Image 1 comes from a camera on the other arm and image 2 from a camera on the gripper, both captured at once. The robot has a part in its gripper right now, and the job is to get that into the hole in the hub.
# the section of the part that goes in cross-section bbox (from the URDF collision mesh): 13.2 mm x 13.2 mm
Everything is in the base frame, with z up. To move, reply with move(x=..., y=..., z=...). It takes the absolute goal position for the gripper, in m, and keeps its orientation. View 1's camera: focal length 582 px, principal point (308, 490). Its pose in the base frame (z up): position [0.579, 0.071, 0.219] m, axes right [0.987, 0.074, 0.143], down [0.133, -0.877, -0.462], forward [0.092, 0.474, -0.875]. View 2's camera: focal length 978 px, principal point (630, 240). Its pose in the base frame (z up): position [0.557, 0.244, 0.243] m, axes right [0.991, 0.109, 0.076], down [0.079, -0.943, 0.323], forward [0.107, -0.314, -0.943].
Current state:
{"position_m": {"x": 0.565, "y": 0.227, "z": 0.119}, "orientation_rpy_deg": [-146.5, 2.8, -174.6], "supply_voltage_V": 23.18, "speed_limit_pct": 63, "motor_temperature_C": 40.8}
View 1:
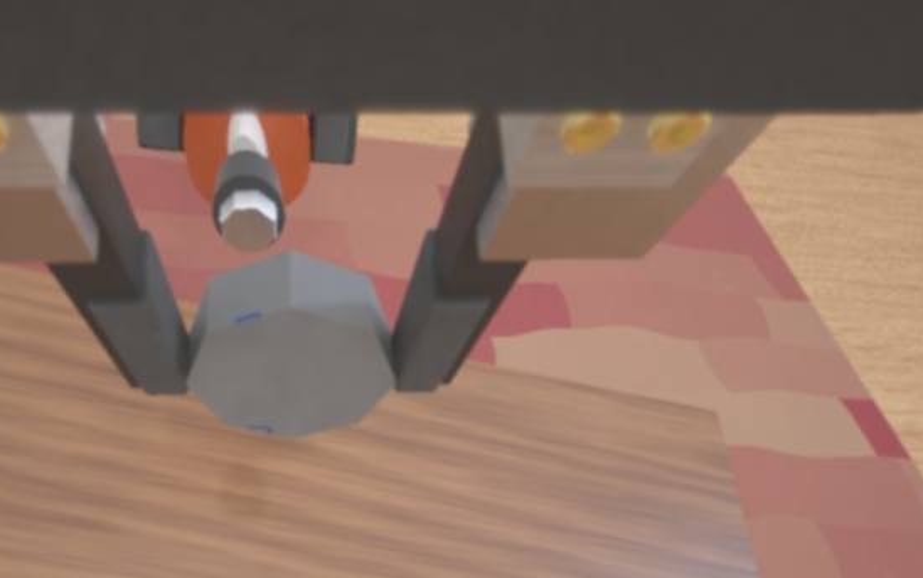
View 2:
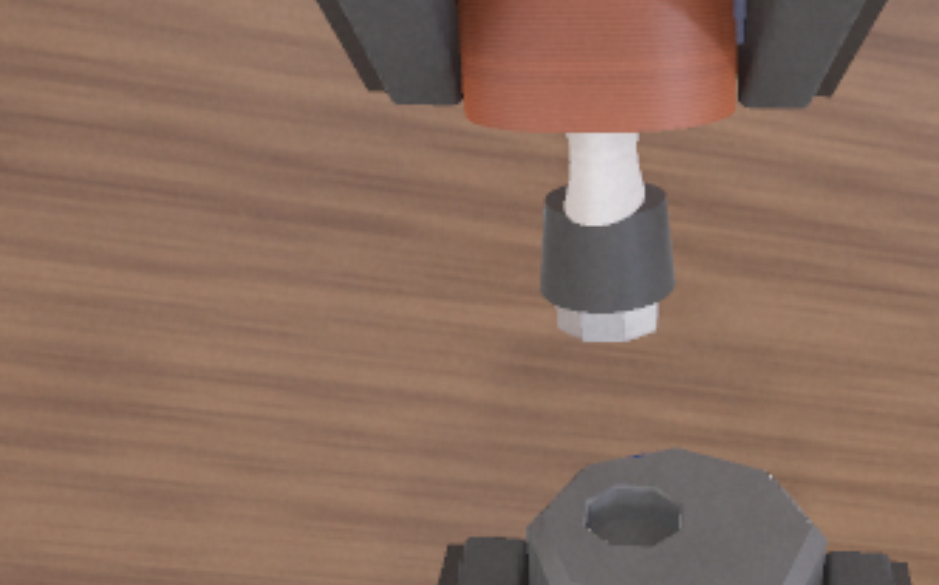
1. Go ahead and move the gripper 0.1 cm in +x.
move(x=0.566, y=0.227, z=0.119)
